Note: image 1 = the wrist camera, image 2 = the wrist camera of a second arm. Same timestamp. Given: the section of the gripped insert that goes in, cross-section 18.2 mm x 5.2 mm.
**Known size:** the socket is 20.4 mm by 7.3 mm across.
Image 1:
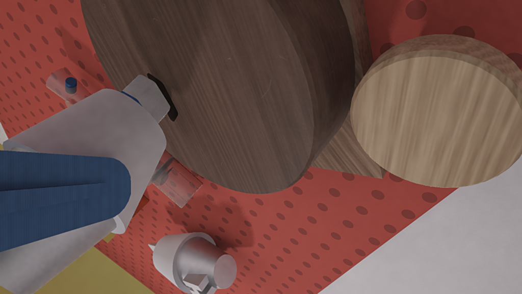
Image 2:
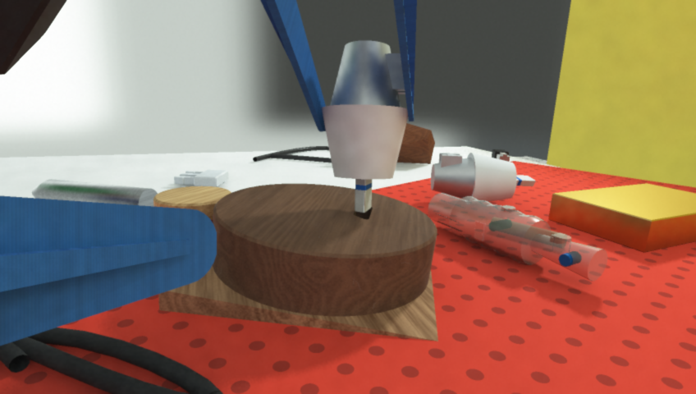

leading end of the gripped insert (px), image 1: (158, 94)
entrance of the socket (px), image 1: (164, 98)
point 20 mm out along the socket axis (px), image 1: (120, 129)
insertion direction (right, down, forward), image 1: [0.57, -0.59, 0.57]
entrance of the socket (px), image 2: (363, 212)
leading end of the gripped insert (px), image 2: (362, 209)
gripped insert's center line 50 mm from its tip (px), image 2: (365, 96)
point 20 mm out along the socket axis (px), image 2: (368, 169)
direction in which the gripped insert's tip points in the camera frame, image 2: [-0.03, 0.99, 0.11]
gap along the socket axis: 1.8 mm
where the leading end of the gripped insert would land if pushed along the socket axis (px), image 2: (362, 213)
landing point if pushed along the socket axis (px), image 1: (161, 92)
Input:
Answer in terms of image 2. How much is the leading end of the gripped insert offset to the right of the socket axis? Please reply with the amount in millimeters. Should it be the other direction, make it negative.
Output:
-0.3
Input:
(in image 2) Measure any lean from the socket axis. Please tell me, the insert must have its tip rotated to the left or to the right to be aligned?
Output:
To the left.
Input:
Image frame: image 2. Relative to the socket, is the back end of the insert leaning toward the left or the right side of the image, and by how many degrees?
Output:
Toward the left side, 6 degrees
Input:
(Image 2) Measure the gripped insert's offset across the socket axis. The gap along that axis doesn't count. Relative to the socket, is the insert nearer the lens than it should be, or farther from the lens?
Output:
Nearer
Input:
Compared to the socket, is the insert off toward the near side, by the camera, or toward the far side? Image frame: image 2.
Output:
Toward the near side, 2.5 mm.
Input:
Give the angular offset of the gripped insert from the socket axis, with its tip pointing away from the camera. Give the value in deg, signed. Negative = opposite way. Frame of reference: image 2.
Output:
-9
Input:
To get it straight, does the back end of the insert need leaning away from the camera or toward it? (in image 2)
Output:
Toward the camera
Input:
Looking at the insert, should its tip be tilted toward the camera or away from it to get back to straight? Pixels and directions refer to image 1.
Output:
toward
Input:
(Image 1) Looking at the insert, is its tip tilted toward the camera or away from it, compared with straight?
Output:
away
